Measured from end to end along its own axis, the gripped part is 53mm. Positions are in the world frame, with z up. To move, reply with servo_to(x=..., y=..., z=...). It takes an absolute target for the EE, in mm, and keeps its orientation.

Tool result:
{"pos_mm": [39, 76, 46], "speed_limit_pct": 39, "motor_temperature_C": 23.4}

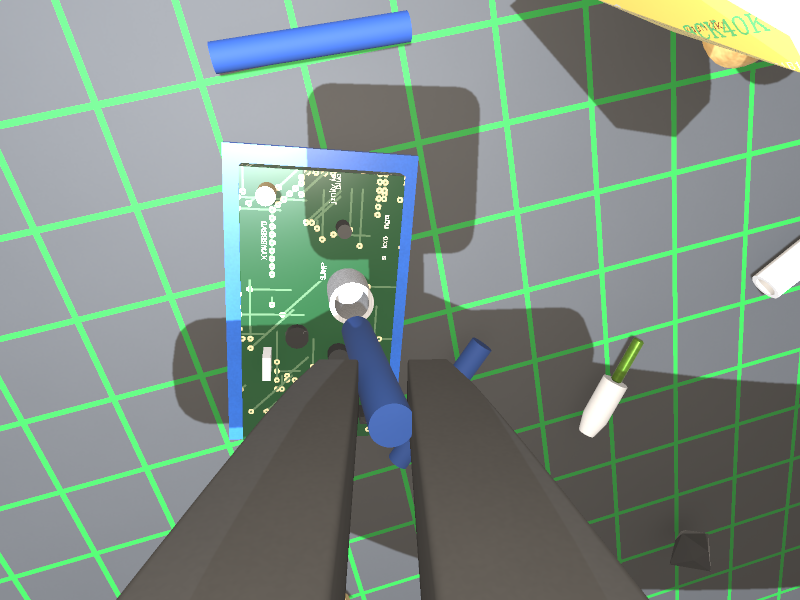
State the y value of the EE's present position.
76

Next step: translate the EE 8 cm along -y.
servo_to(x=39, y=-4, z=46)
